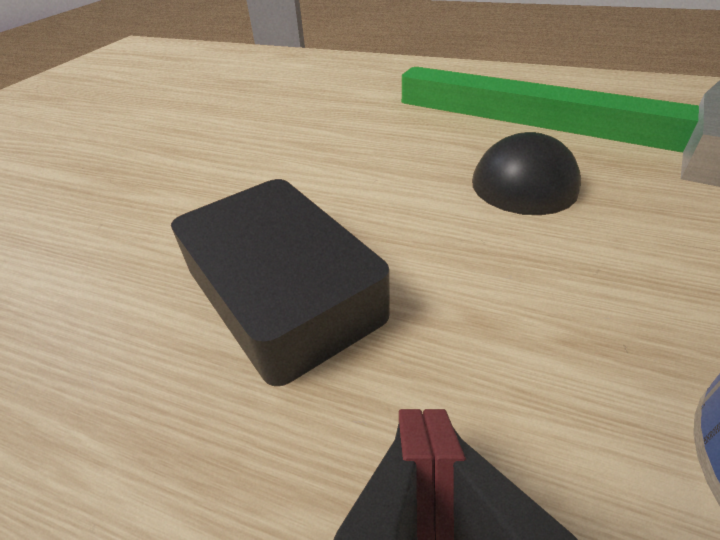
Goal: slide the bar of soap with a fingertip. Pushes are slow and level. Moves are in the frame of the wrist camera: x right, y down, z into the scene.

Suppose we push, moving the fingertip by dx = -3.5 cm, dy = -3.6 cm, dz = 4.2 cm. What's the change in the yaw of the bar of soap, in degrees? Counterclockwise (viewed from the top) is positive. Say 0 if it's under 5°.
0

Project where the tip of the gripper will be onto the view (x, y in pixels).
(311, 302)
